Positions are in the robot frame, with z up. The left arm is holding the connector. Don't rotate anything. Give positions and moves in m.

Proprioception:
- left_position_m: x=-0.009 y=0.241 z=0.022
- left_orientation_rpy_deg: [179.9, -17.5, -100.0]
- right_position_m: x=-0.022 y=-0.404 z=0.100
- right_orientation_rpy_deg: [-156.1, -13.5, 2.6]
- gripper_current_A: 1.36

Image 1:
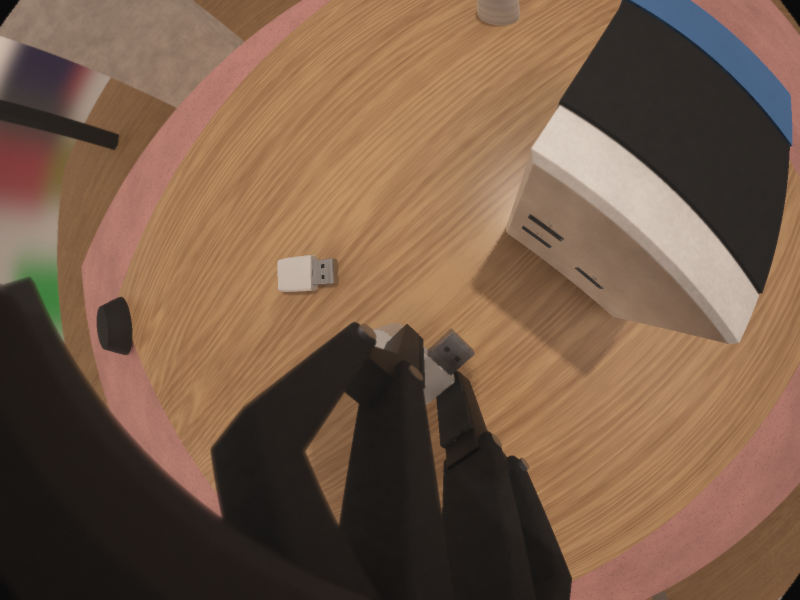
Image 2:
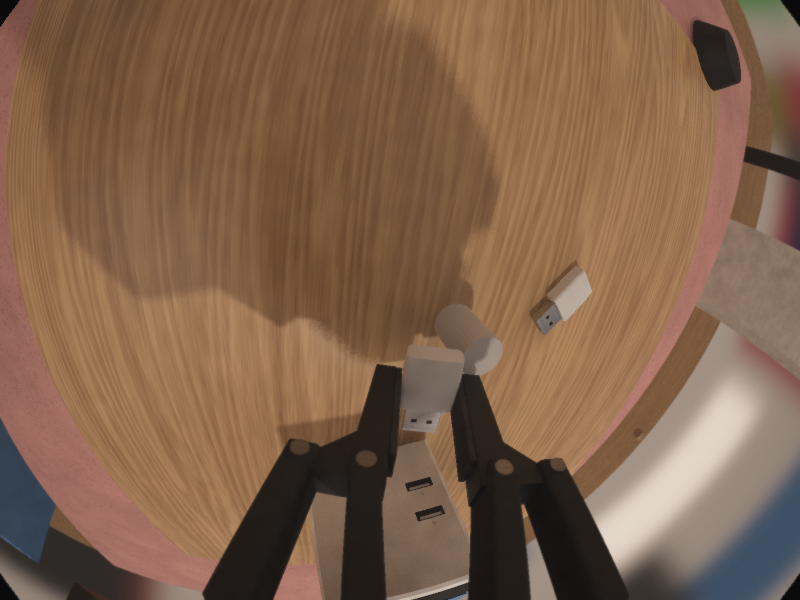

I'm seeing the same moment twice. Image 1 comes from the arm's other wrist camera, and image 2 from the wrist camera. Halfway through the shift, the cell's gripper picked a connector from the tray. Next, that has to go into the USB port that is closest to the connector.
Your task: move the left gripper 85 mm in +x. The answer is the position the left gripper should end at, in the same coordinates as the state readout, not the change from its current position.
x=0.076 y=0.241 z=0.022
